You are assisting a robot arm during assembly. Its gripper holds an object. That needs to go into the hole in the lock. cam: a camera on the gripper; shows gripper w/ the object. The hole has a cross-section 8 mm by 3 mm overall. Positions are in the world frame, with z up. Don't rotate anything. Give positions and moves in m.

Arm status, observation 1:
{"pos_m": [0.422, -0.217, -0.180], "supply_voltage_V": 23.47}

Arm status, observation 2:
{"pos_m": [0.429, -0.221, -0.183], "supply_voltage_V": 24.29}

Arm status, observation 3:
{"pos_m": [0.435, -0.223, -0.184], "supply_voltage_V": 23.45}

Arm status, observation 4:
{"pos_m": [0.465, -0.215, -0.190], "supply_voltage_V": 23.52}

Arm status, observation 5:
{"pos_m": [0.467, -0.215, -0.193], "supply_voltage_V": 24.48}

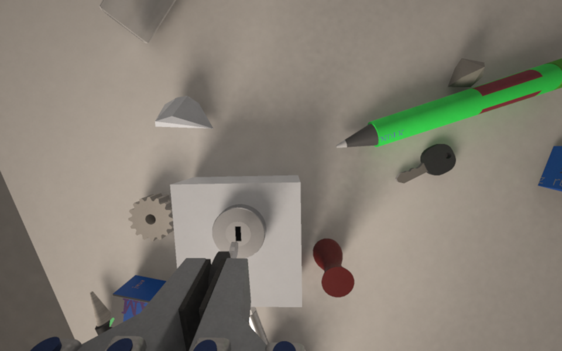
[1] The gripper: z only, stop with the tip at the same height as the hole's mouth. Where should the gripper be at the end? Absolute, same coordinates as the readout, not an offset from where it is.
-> [0.467, -0.215, -0.200]
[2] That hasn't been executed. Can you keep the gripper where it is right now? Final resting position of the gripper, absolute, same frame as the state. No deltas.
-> [0.467, -0.215, -0.193]
